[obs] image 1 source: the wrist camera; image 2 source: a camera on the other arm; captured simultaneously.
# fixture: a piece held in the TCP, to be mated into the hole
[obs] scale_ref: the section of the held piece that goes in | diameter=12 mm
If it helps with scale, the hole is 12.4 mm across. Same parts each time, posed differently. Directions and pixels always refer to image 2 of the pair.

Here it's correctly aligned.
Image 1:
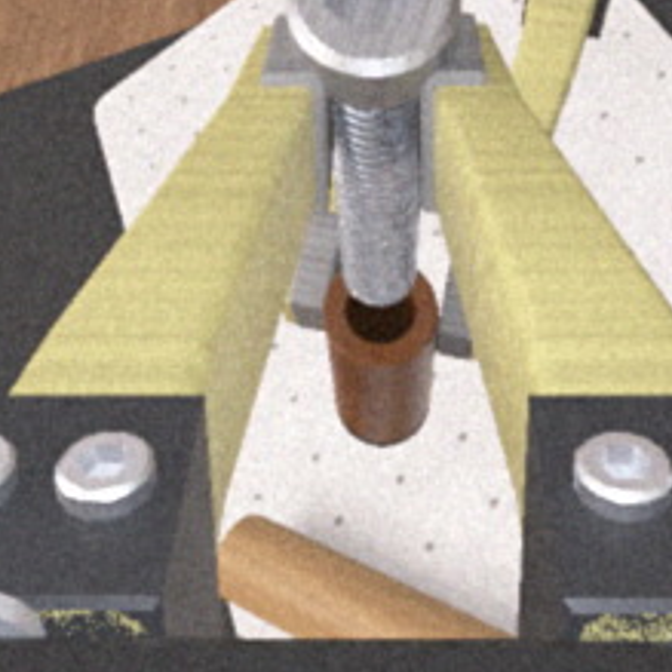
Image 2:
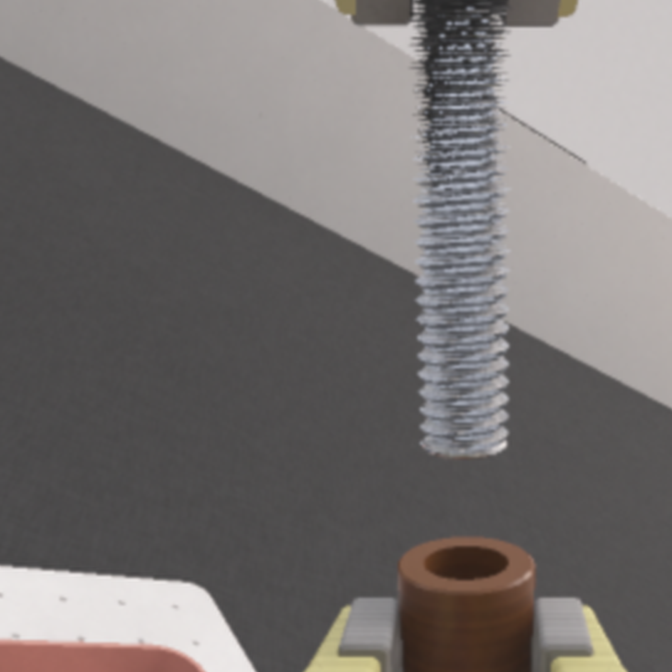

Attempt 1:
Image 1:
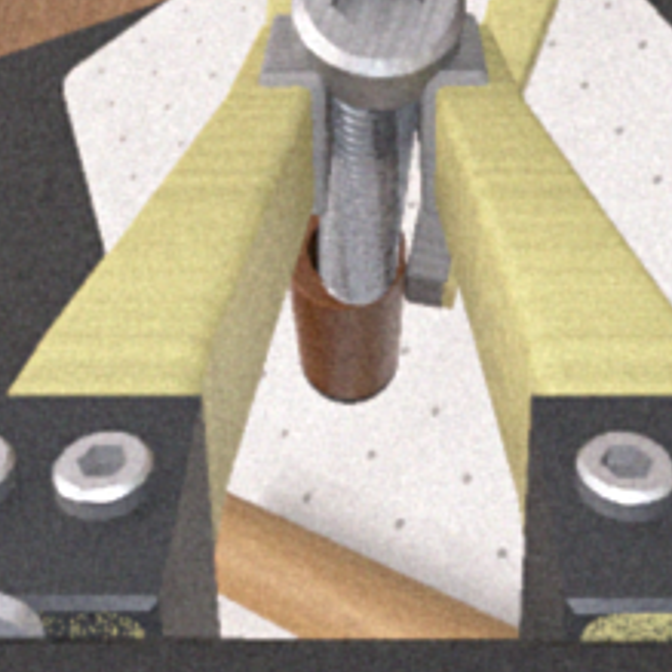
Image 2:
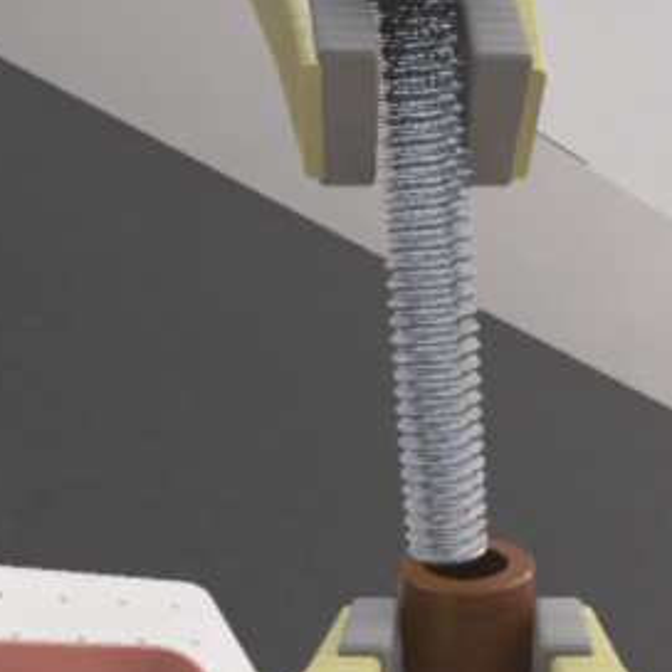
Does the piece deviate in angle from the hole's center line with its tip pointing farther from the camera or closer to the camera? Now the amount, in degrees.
0°
